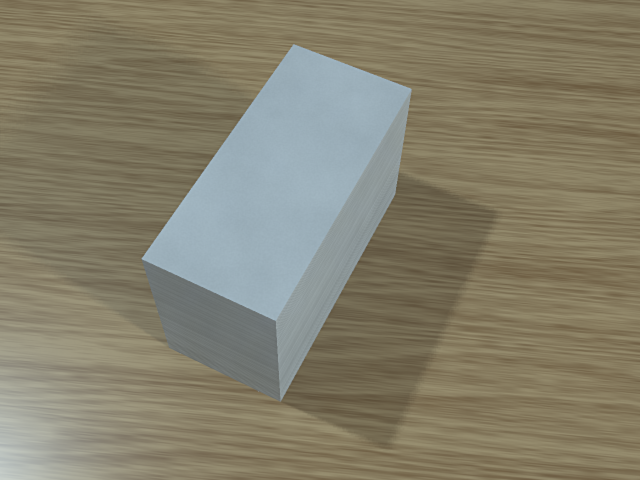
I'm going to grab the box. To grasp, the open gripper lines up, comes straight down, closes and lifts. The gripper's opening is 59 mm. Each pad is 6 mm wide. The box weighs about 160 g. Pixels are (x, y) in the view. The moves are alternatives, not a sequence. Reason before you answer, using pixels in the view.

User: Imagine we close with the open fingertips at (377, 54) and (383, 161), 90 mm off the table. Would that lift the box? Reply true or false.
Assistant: Way in: clear.
Between the pads: nothing. They close 8 mm short of it.
Answer: false

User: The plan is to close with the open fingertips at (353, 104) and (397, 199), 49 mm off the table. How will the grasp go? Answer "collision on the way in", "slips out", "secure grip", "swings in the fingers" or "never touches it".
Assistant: Way in: clear.
The fingers overlap it by 34 mm from their tips.
They meet a corner or a slope.
That's too steep for friction to hold.
Answer: slips out
